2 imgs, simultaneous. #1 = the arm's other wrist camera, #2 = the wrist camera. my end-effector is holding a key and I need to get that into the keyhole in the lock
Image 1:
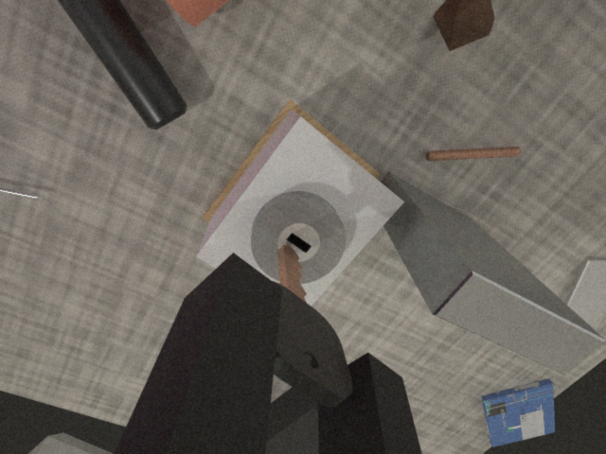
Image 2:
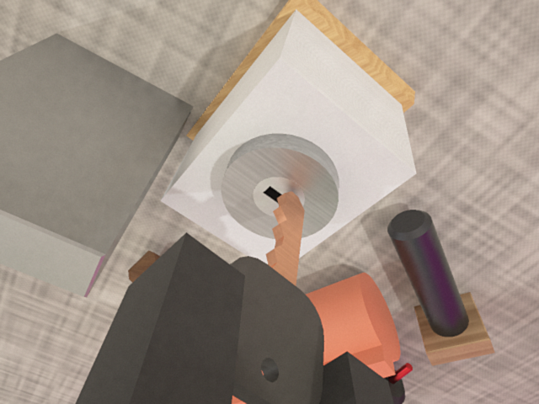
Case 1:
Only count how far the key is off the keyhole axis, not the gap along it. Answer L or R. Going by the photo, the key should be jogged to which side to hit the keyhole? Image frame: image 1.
R
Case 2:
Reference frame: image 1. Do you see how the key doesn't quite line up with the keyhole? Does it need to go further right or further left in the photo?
It needs to go further right.
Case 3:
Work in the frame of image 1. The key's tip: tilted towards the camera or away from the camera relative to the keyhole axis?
Towards
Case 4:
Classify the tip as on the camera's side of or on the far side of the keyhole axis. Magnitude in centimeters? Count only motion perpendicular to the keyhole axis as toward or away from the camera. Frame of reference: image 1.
Far side, 0.1 cm
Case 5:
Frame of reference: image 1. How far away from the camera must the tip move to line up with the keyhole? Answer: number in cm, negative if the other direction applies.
-0.1
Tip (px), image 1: (288, 250)
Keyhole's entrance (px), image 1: (299, 242)
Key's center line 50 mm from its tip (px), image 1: (305, 367)
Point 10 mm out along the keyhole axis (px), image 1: (302, 256)
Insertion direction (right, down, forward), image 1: [-0.11, -0.37, 0.92]
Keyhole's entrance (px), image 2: (278, 197)
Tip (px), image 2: (291, 196)
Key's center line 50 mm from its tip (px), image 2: (262, 376)
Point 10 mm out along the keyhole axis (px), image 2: (273, 223)
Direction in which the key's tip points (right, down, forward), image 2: [0.14, -0.61, 0.78]
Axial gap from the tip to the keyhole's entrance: 0.1 cm
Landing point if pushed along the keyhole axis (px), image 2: (291, 193)
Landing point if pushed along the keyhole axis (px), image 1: (288, 248)
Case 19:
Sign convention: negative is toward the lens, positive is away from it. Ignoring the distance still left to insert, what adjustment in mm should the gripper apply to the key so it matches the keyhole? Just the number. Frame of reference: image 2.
2
